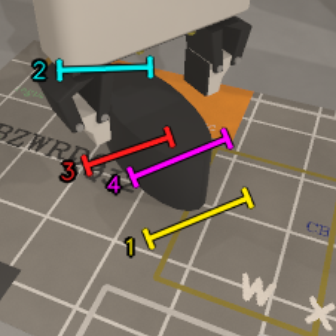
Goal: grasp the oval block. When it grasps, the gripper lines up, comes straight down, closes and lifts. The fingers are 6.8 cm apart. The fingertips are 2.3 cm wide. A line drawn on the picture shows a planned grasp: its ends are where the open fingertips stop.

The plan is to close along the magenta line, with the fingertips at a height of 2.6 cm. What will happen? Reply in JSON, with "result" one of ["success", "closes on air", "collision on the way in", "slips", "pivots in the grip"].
{"result": "success"}
